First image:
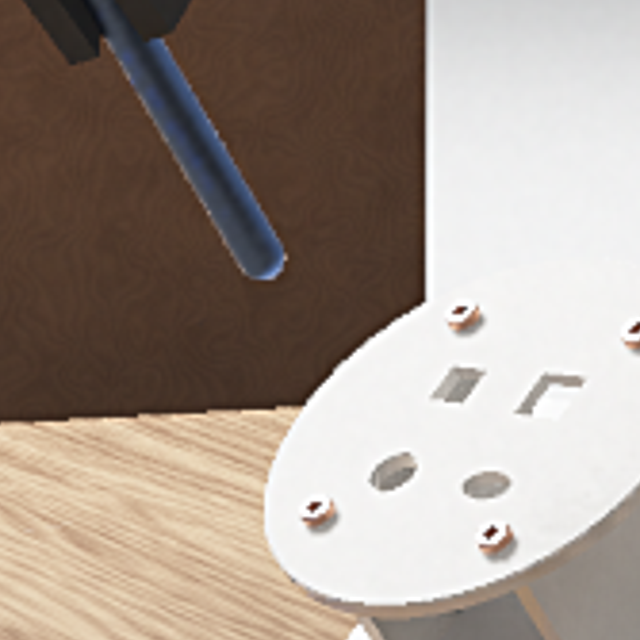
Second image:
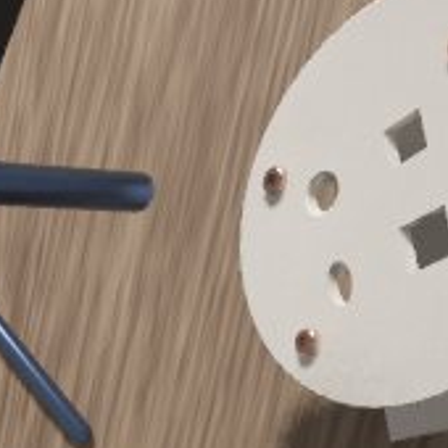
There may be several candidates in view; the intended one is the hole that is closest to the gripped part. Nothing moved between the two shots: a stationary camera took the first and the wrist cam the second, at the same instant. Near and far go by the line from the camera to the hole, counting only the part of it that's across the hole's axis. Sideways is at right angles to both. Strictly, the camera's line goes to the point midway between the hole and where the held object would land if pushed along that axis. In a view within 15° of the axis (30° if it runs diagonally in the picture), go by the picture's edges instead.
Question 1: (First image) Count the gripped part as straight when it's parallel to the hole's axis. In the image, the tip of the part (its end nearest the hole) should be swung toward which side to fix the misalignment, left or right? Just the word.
right
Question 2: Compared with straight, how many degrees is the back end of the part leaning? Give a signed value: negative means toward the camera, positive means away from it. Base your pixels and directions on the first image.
+4°
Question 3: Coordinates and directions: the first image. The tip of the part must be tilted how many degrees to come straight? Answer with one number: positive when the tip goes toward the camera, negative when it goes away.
-4°
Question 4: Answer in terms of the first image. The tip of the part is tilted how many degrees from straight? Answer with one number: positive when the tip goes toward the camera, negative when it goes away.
+4°
